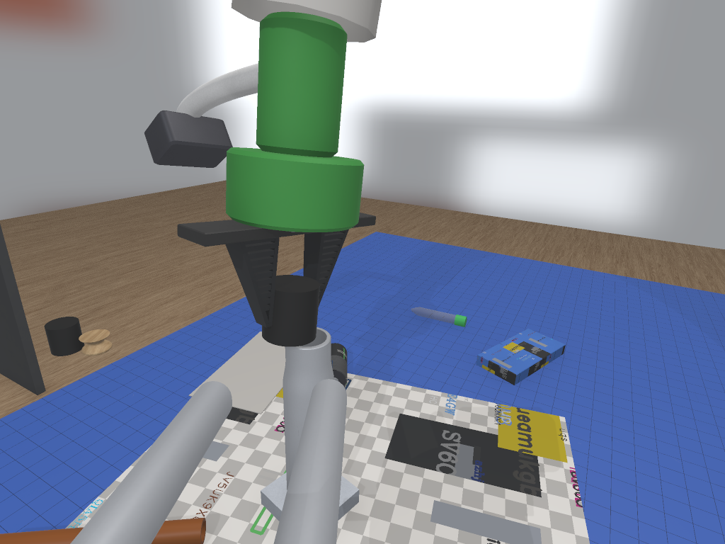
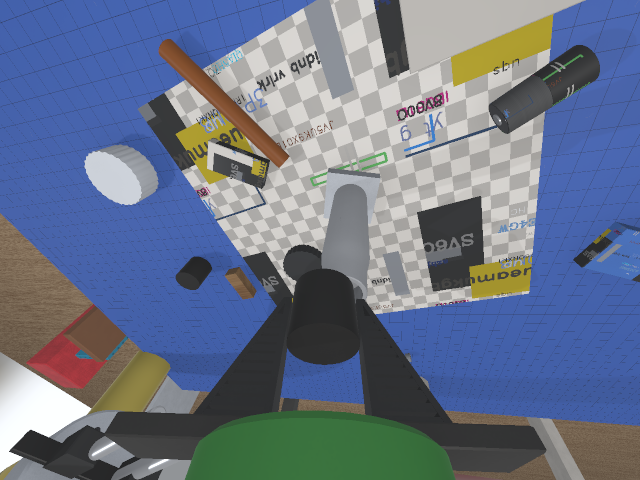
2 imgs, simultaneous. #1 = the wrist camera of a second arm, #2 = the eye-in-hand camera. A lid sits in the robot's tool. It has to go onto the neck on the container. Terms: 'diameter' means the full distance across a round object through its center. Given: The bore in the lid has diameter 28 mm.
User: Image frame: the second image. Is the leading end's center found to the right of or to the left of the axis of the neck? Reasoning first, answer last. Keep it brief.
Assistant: Leading end at (324, 290), neck at (342, 294)
Gap along the axis ≈ 3.5 mm
Pushed straight on, it lands at (324, 285)
Its miss has a component of 18.5 px left
Scale that way ≈ 1.83 px/mm
Offset = 18.5 / 1.83 = 10.1 mm
=> Left
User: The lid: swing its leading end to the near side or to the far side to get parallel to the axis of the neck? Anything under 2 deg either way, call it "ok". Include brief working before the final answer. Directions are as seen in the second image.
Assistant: If it were straight, the lid would be seen about 47° from end-on
It's seen about 47° from end-on
Its back end leans 47 - 47 = 0°
=> ok
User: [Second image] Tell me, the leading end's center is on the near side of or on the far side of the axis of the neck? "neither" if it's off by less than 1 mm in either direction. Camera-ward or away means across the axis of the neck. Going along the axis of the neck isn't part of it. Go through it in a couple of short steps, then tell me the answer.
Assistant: The second image: leading end at (324, 290), neck at (342, 294)
The first image: leading end at (289, 334), neck at (308, 337)
Let g be the gap along the axis, d the offset away from the second image's camera, and s the offset to the right in the second image
s ≈ -10.1 mm
In the second image it looks -1.1 mm out along the axis: 0.74 g + 0.67 d + 0.03 s = -1.1
In the first image it looks 1.6 mm out along the axis: 0.87 g - 0.37 d + 0.33 s = 1.6
Solving: g = 3.5 mm, d = -5.1 mm
=> Near side
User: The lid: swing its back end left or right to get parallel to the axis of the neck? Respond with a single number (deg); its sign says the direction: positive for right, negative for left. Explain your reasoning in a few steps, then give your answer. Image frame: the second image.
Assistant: Leading end at (324, 290)
30 mm back along its center line: (323, 342)
If it were straight, that would be at (315, 341)
The difference has a component of 7.6 px right
At about 2.32 px/mm, that's 7.6 / 2.32 = 3.3 mm
Its back end leans asin(3.3 / 30) = 6° that way, so its leading end points left
=> -6
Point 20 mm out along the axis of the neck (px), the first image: (307, 306)
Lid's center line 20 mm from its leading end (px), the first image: (291, 302)
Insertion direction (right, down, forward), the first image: [-0.03, 0.93, 0.36]
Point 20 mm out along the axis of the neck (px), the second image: (339, 325)
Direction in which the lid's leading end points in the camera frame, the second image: [0.03, -0.58, 0.82]
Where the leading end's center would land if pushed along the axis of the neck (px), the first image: (289, 340)
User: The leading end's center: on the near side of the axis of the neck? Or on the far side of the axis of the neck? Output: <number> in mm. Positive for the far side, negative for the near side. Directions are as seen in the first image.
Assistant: -2.7
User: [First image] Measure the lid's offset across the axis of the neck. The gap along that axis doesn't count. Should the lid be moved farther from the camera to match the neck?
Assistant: Yes
